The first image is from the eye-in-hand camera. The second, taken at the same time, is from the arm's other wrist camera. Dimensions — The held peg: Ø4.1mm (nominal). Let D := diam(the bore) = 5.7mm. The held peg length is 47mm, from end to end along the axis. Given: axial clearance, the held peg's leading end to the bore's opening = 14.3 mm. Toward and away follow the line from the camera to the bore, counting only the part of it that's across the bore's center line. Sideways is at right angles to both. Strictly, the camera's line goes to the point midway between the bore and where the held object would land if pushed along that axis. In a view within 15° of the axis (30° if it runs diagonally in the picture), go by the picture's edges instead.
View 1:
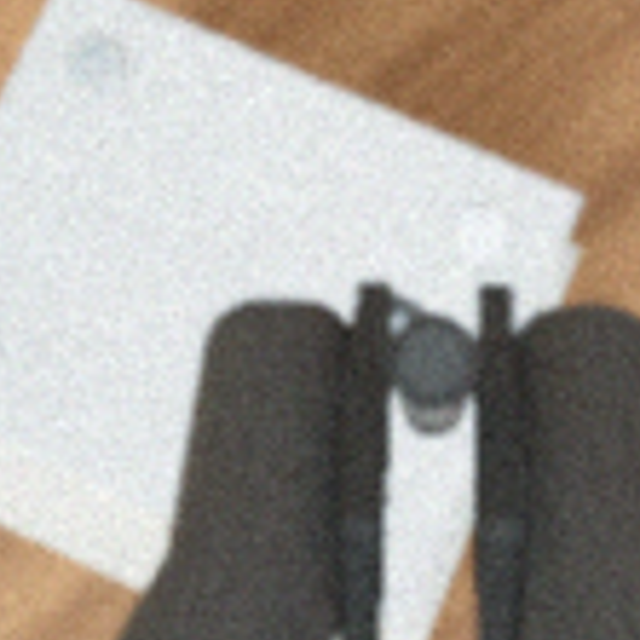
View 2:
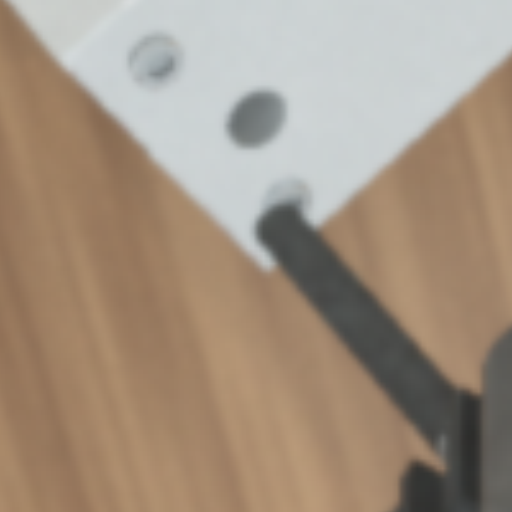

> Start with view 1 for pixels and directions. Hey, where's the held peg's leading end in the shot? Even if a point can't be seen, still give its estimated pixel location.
[433, 404]
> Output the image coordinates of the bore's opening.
[395, 336]
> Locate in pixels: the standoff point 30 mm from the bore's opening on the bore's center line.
[388, 300]
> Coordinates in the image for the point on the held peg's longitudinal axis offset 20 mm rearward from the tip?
[433, 389]
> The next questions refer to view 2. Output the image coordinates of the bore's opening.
[257, 119]
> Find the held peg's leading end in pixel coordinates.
[274, 220]
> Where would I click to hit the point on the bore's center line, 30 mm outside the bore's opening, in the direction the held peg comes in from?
[438, 319]
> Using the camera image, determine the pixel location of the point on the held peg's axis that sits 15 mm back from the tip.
[367, 329]
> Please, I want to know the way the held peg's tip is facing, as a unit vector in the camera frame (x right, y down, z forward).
[-0.53, -0.59, 0.61]
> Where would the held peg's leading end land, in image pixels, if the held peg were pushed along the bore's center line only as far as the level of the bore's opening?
[195, 129]
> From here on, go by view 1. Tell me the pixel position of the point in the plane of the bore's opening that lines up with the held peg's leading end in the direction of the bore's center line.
[432, 413]
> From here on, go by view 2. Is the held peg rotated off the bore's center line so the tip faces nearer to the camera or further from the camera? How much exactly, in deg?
0°
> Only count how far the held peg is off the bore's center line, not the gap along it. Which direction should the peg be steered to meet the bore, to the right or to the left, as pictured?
It should be steered to the right.
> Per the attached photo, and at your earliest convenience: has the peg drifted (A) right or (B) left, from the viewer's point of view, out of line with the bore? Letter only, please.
B
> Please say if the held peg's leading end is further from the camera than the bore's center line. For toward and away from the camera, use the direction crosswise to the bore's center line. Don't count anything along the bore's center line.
No
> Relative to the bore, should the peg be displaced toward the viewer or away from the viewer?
Away from the viewer
